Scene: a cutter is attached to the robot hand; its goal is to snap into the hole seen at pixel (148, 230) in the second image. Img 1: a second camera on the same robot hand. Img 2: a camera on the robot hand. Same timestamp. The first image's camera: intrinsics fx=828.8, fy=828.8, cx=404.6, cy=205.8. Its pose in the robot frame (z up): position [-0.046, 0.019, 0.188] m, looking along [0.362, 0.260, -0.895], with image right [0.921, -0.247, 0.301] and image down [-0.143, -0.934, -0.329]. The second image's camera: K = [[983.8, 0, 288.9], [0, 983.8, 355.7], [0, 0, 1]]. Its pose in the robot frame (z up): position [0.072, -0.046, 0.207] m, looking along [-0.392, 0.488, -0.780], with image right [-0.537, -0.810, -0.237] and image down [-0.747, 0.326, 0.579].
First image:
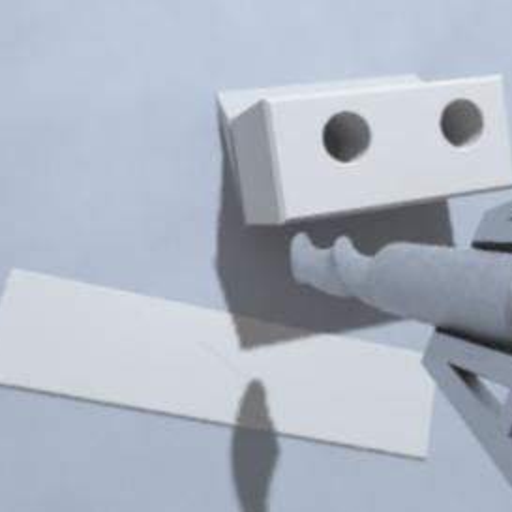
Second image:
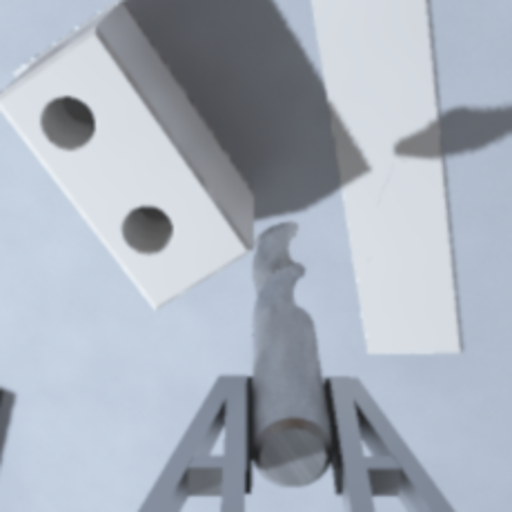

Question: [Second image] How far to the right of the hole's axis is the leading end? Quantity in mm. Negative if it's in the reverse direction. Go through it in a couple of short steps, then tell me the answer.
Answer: Leading end at (276,236), hole at (148,230)
Gap along the axis ≈ 5.6 mm
Pushed straight in, it lands at (275,228)
Its miss has a component of 126.4 px to the right
Scale that way ≈ 3.99 px/mm
Offset = 126.4 / 3.99 = 31.7 mm
Answer: +31.7
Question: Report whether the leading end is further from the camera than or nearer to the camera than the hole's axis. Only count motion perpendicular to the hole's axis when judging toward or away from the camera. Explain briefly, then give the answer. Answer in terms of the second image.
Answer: The second image: leading end at (276,236), hole at (148,230)
The first image: leading end at (302,257), hole at (347,137)
Let g be the gap along the axis, d the offset away from the second image's camera, and s the offset to the right in the second image
s ≈ 31.7 mm
In the second image it looks -7.7 mm out along the axis: 0.34 g + 0.92 d - 0.17 s = -7.7
In the first image it looks -18.6 mm out along the axis: 0.31 g - 0.61 d - 0.73 s = -18.6
Solving: g = 5.6 mm, d = -4.6 mm
Answer: nearer
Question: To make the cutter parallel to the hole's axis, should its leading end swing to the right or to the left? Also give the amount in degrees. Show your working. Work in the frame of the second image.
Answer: Leading end at (276,236)
50 mm back along its center line: (282,312)
If it were straight, that would be at (281,319)
The difference has a component of 0.7 px to the left
At about 4.96 px/mm, that's 0.7 / 4.96 = 0.1 mm
Its rear end leans asin(0.1 / 50) = 0° that way
Answer: 0°
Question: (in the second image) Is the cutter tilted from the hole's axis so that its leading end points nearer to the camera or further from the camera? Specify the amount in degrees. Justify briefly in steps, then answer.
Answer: If it were straight, the cutter would be seen about 20° from end-on
It's seen about 18° from end-on
Its rear end leans 20 - 18 = 2° nearer to the camera, so its leading end points further from the camera
Answer: further, 2°
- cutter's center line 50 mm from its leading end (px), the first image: (378,273)
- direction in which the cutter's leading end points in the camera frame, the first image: [-0.39, 0.00, 0.92]
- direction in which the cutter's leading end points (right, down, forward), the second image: [-0.04, -0.42, 0.91]
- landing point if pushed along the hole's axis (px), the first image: (296,256)
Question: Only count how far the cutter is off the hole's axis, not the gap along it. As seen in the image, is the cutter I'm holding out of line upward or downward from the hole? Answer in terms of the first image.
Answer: downward
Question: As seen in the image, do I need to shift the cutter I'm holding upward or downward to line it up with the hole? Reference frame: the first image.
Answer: upward
